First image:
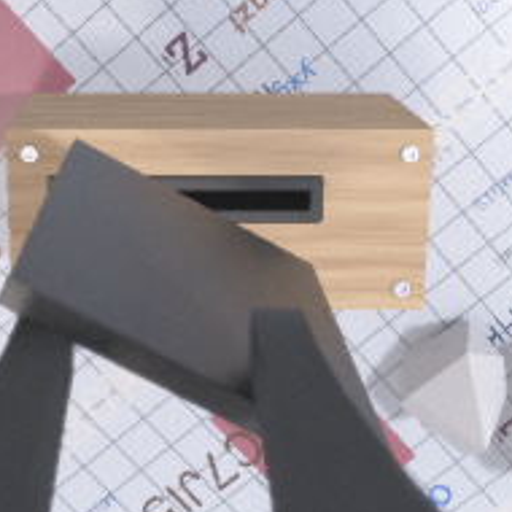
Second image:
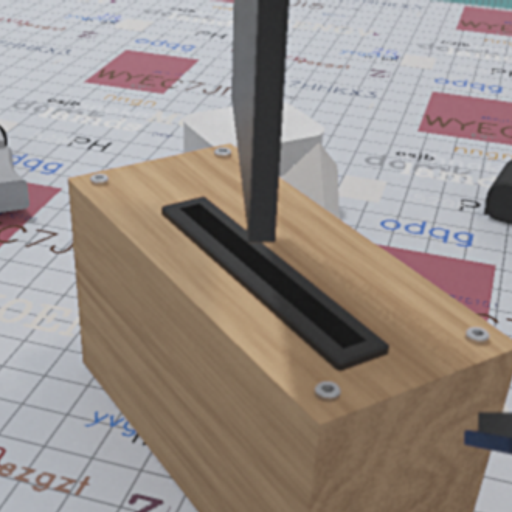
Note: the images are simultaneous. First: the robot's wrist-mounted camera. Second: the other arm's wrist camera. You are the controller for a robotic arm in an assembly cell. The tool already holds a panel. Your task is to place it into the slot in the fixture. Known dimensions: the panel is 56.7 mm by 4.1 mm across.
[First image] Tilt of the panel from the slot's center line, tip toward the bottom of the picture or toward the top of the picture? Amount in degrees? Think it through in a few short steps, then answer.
Tip at (190, 209)
50 mm back along its center line: (195, 281)
If it were straight, that would be at (198, 287)
The difference has a component of 6.3 px toward the top of the picture
At about 5.69 px/mm, that's 6.3 / 5.69 = 1.1 mm
Its back end leans asin(1.1 / 50) = 1° that way, so its tip points toward the bottom of the picture
=> Down, 1°
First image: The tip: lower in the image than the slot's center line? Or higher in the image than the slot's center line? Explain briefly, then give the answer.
Tip at (190, 209), slot at (185, 200)
Gap along the axis ≈ 22.3 mm
Pushed straight in, it lands at (188, 184)
Its miss has a component of 16.0 px toward the top of the picture
Scale that way ≈ 4.22 px/mm
Offset = 16.0 / 4.22 = 3.8 mm
=> Higher
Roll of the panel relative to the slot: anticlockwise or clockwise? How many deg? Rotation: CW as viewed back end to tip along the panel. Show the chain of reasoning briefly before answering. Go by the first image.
Across its tip, its midline runs from (70, 145) to (307, 271)
Matched to the slot, that would run from (55, 209) to (325, 209)
So it's rolled about 29° clockwise
=> Clockwise, 29°
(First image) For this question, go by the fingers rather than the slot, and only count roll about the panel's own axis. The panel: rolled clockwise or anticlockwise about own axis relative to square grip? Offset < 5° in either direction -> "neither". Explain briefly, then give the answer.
Across its tip, its midline runs from (70, 145) to (307, 271)
Square in the fingers, that would run from (55, 209) to (325, 209)
So it's rolled about 29° clockwise
=> Clockwise
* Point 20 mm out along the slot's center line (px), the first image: (187, 224)
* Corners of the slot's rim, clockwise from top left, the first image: (59, 189), (311, 189), (310, 211), (60, 211)
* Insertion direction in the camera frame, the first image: [0.00, -0.26, 0.96]
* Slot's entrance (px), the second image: (262, 267)
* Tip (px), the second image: (250, 160)
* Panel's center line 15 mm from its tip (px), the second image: (253, 75)
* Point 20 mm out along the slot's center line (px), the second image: (269, 169)
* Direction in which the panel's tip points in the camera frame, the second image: [-0.02, 0.78, 0.62]
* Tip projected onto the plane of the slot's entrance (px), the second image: (244, 270)
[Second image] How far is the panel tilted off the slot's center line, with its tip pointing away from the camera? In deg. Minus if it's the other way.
1
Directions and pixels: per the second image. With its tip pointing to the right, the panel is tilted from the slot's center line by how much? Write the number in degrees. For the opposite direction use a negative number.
1
